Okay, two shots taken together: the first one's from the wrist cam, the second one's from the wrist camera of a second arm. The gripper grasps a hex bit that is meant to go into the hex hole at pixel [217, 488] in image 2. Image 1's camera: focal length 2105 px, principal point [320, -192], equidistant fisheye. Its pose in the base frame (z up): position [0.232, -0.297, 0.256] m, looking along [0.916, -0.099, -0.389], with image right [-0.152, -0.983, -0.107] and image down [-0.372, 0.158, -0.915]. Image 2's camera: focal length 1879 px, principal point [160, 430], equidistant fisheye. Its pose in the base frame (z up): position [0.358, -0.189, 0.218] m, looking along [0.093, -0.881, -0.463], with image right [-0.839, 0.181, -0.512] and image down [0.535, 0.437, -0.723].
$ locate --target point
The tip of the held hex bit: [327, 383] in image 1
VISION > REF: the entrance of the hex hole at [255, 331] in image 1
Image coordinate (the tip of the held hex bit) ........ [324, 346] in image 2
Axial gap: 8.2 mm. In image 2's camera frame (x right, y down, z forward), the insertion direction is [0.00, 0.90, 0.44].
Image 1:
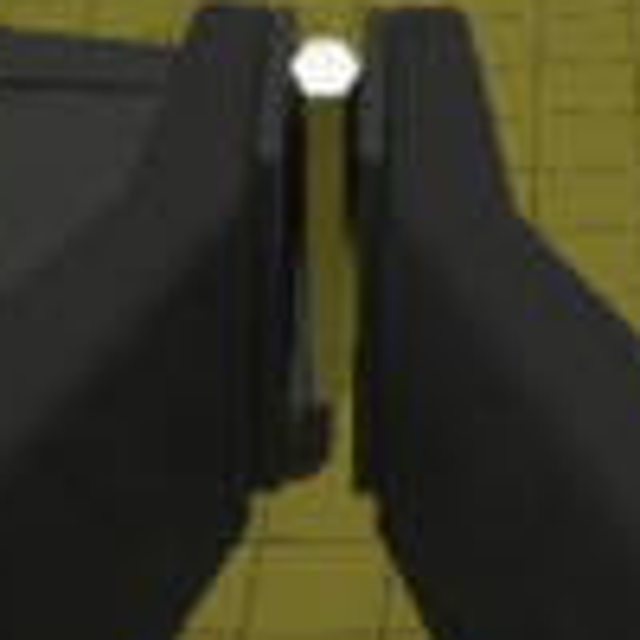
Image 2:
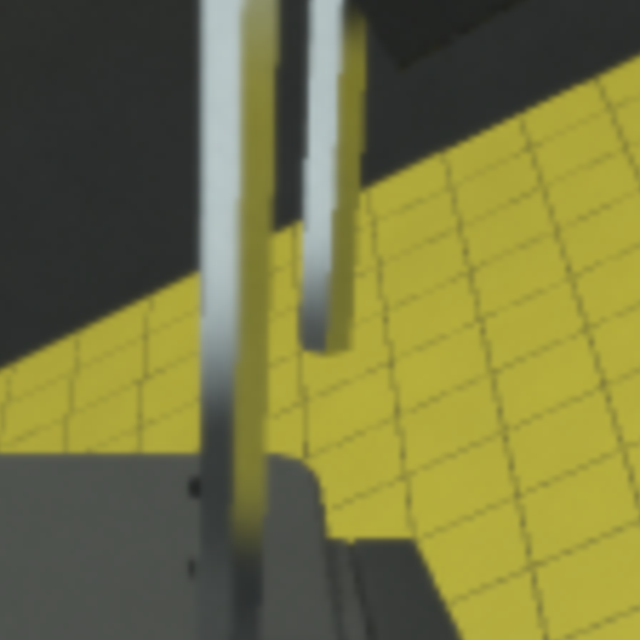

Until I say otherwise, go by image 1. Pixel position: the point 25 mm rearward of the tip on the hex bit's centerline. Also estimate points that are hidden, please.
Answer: [326, 253]
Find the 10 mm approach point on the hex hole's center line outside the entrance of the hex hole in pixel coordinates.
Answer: [250, 283]
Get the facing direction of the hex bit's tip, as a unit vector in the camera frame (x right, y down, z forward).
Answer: [0.01, 0.58, 0.81]
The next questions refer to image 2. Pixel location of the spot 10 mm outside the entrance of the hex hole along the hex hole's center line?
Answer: [219, 356]
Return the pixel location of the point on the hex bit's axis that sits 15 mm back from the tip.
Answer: [333, 143]
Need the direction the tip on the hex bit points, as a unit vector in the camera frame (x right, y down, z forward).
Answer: [-0.01, 0.90, 0.44]
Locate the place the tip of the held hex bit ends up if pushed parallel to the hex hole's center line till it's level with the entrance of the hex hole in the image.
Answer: [320, 449]
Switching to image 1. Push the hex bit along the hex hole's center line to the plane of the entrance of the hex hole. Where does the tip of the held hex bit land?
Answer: [328, 418]
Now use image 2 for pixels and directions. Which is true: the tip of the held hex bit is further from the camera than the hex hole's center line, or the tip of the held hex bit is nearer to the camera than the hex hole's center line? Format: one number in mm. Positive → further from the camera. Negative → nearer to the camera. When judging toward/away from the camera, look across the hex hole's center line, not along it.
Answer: +6
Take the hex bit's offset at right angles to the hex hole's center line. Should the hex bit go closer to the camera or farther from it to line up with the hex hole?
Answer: Closer
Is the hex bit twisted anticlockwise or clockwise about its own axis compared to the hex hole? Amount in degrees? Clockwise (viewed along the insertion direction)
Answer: Can't tell exactly from this view: probably between 14° clockwise and 16° anticlockwise. A closer look or another angle would help.
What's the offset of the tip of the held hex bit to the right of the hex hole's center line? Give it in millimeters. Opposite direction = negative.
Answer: +7
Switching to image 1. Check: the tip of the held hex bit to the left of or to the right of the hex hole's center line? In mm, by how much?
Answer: 5 mm right
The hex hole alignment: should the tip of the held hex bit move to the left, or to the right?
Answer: Left
